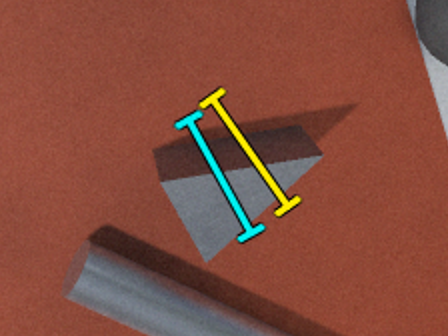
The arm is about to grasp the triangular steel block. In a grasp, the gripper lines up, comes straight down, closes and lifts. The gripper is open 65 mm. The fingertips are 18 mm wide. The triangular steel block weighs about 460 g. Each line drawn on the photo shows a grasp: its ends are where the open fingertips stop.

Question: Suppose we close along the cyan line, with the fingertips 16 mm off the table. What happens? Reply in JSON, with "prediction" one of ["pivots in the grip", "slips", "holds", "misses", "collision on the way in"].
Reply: {"prediction": "holds"}
